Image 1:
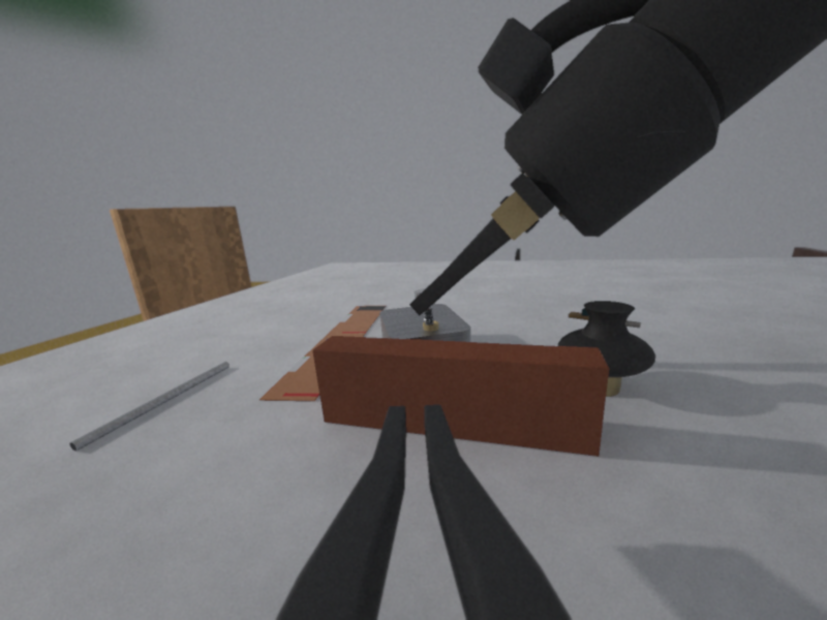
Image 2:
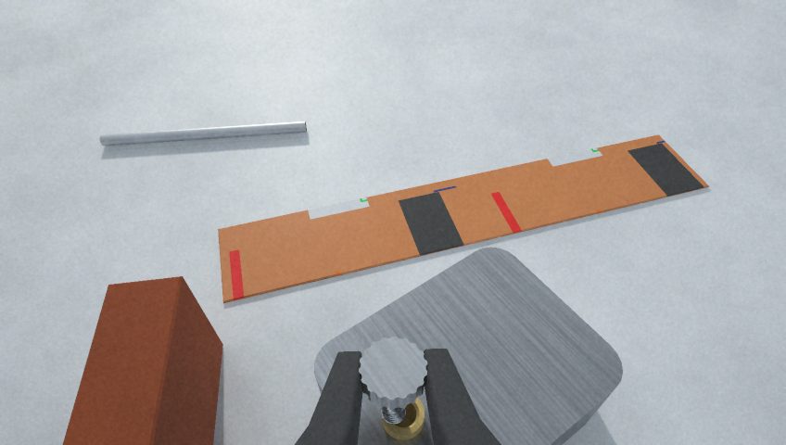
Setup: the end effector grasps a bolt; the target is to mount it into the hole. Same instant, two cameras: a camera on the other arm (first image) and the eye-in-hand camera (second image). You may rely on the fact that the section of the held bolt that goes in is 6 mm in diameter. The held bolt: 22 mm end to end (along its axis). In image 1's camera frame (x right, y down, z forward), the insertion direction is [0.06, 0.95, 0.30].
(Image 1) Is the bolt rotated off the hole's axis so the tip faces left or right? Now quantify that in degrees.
right, 4 deg

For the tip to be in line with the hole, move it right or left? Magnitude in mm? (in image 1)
right, 1 mm

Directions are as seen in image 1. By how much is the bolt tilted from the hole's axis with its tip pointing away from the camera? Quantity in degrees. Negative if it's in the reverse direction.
-2

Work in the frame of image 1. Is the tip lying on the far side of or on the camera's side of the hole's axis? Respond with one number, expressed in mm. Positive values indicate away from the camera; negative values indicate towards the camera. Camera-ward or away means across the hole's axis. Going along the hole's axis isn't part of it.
-2

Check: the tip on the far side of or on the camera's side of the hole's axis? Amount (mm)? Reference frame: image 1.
camera's side, 2 mm

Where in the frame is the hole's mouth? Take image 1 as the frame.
x=430, y=323

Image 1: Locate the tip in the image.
x=429, y=323

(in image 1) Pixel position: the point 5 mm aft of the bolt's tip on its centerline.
x=428, y=316

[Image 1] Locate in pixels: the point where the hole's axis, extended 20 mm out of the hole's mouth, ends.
x=429, y=293

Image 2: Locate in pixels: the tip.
x=393, y=412

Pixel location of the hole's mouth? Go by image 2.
x=403, y=412

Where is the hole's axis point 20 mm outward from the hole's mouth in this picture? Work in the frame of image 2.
x=403, y=378

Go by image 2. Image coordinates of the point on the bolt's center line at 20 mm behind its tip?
x=393, y=371

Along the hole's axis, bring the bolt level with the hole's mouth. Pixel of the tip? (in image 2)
x=393, y=413

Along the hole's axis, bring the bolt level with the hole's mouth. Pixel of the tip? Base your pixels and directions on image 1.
x=429, y=324
